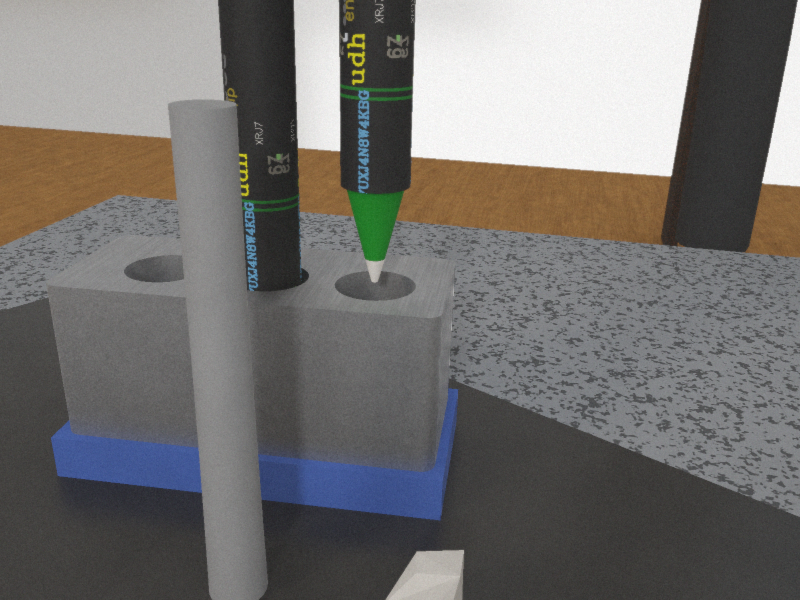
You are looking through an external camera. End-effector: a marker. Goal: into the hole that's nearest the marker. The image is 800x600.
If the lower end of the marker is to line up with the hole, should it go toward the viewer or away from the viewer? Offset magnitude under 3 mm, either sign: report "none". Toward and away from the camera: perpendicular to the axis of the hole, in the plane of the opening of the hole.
none
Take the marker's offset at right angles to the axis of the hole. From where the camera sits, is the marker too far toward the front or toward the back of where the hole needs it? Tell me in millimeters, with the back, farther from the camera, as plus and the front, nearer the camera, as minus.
-1.8 mm
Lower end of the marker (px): [374, 281]
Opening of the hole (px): [375, 285]
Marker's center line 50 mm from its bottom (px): [376, 95]
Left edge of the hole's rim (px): [334, 284]
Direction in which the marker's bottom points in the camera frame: [-0.03, 0.92, 0.39]
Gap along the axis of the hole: 1.9 mm
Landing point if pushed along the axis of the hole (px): [374, 287]
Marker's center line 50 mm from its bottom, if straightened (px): [377, 95]
